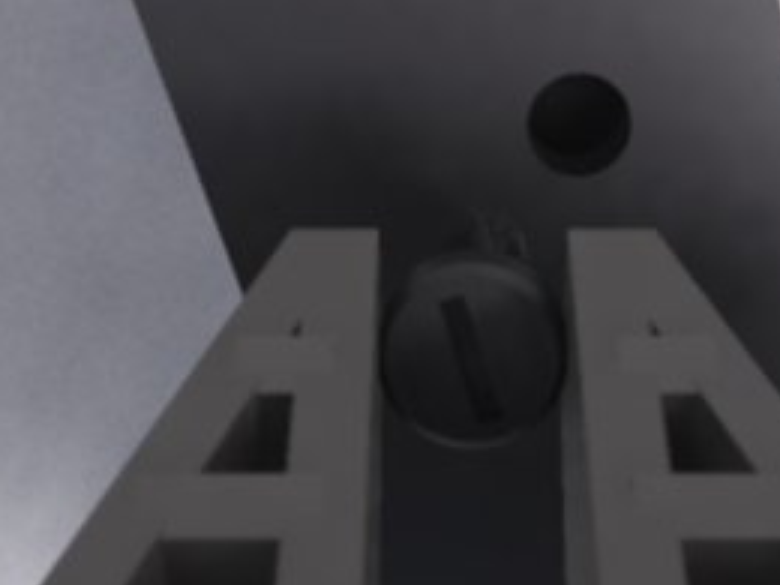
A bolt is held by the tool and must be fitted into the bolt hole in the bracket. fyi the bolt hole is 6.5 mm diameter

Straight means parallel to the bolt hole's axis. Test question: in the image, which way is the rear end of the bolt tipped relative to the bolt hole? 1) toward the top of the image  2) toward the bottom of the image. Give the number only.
1

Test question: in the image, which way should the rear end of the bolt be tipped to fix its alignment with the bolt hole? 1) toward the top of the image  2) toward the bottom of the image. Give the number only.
2

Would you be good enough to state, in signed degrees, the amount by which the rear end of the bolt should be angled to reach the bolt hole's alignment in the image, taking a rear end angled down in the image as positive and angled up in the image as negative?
+2°

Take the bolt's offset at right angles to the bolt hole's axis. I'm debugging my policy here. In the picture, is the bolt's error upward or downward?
Downward

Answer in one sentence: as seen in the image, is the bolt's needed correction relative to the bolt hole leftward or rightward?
Its needed correction is rightward.

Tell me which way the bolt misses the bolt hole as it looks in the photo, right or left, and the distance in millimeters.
Left, 5.9 millimeters

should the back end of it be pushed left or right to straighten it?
right

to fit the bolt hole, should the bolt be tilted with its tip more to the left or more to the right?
left

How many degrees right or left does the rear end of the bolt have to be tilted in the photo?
3° right.
